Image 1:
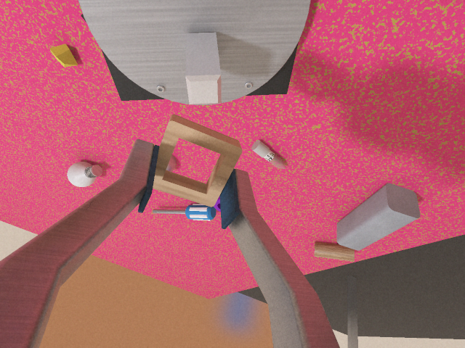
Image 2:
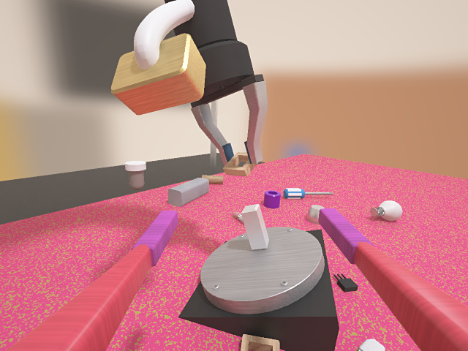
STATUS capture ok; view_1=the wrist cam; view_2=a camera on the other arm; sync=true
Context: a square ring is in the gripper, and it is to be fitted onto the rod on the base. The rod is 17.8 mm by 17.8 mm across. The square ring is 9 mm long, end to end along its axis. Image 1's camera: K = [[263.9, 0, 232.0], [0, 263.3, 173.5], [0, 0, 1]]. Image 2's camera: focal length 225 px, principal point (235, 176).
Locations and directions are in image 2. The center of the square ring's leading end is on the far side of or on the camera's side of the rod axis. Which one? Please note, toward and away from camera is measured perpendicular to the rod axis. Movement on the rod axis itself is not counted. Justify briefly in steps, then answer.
Image 2: leading end at (243, 167), rod at (249, 207)
Image 1: leading end at (194, 158), rod at (204, 92)
Let g be the gap along the axis, d the offset away from image 2's camera, and s the offset to the right in image 2
s ≈ 5.0 mm
In image 2 it looks 42.8 mm out along the axis: 0.95 g + 0.31 d = 42.8
In image 1 it looks 26.1 mm out along the axis: 0.59 g + 0.77 d + 0.26 s = 26.1
Solving: g = 46.1 mm, d = -3.1 mm
So: camera's side
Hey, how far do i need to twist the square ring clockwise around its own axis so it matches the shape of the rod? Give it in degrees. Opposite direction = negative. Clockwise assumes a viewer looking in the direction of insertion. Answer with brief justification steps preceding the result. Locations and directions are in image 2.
Across its leading end, its midline runs from (236, 175) to (250, 158)
Matched to the rod, that would run from (241, 175) to (244, 159)
So it's rolled about 27° clockwise
So: -27
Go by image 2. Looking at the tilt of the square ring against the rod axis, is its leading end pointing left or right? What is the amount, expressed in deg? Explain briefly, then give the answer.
Leading end at (243, 167)
10 mm back along its center line: (239, 159)
If it were straight, that would be at (240, 158)
The difference has a component of 1.3 px left
At about 0.95 px/mm, that's 1.3 / 0.95 = 1.4 mm
Its rear end leans asin(1.4 / 10) = 8° that way, so its leading end points right
So: right, 8°
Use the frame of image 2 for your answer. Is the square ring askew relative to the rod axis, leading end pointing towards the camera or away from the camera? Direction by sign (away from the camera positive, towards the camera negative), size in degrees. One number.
23
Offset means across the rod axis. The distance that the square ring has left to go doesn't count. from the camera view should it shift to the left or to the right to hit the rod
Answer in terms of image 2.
to the left
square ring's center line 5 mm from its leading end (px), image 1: (193, 163)
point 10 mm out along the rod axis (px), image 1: (205, 104)
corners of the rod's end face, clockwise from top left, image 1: (189, 81), (217, 80), (218, 102), (192, 103)
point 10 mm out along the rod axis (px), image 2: (247, 198)
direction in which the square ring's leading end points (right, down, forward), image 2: [0.38, 0.76, 0.53]
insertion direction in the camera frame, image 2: [0.27, 0.95, 0.17]
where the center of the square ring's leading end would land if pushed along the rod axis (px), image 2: (254, 206)
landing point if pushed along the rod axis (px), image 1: (193, 91)
